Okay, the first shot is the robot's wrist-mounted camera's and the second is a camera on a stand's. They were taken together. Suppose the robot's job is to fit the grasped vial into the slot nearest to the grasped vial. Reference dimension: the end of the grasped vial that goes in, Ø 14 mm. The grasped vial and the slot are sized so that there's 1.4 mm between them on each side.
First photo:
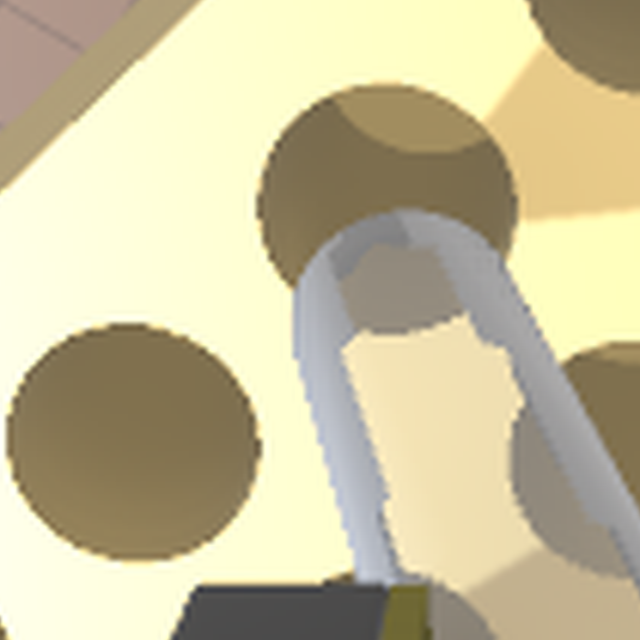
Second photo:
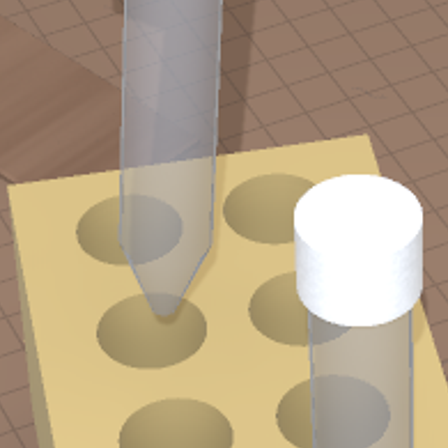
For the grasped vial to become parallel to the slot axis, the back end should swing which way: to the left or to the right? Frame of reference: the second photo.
Left

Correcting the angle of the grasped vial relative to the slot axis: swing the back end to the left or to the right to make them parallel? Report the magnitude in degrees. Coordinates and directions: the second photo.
5° left

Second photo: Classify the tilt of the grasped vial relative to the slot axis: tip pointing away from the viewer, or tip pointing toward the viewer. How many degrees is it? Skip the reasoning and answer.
9° toward

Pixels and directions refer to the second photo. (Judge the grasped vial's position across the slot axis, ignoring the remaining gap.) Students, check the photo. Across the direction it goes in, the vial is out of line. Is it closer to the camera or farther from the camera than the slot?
Closer

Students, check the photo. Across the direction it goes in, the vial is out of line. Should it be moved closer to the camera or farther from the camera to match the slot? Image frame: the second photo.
Farther

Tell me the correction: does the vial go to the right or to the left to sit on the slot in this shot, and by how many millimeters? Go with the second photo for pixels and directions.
To the left, 2 millimeters

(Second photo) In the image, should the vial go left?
Yes
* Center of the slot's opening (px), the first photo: x=387, y=210
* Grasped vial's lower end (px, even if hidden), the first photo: x=384, y=270
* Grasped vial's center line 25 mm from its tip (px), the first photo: x=430, y=383
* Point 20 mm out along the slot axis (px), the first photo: x=365, y=299
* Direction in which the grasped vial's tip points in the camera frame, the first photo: [-0.19, -0.32, 0.93]
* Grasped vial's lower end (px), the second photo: x=163, y=309
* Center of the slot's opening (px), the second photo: x=151, y=330
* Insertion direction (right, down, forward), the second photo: [0.05, 0.77, 0.64]
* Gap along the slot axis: 6 mm
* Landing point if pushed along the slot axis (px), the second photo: x=165, y=335
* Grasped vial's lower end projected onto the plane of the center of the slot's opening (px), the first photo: x=389, y=246
